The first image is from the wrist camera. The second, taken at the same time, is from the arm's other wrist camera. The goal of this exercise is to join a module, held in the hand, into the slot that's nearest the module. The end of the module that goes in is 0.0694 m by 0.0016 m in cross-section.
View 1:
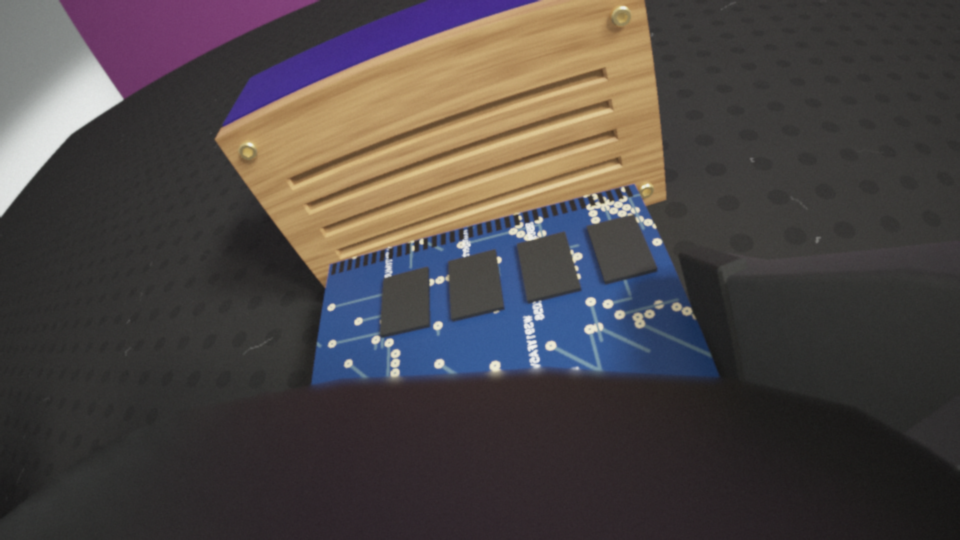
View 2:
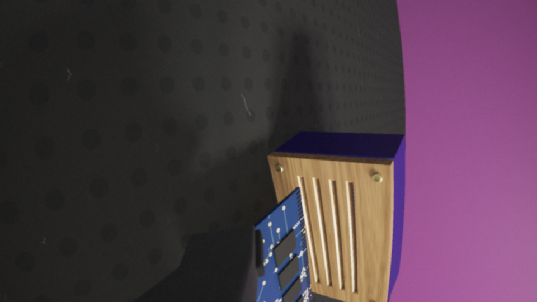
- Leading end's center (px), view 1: (476, 226)
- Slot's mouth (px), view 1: (475, 207)
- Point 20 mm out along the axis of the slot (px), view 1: (487, 269)
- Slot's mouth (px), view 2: (310, 237)
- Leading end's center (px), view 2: (306, 250)
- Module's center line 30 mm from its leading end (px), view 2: (270, 292)
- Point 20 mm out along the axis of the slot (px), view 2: (290, 264)
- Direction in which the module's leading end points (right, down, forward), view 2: [0.57, -0.35, 0.74]
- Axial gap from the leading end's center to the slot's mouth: 0.009 m
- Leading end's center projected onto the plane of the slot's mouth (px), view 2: (315, 238)
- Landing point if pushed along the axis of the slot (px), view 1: (471, 200)
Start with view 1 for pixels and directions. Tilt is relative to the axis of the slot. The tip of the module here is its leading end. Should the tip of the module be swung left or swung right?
It should be swung left.
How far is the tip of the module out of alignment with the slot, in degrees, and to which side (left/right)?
3.1 degrees, right
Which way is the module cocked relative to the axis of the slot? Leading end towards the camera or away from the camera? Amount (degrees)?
Towards, 0.7 degrees
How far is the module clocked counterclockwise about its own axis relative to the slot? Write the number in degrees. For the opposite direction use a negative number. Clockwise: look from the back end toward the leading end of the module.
-1.5
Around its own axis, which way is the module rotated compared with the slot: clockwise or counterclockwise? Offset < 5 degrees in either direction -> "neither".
neither
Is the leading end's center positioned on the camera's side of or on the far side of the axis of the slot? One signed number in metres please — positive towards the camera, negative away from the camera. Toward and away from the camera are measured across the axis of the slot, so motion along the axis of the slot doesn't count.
0.002
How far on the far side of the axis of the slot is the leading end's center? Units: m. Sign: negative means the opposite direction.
-0.002
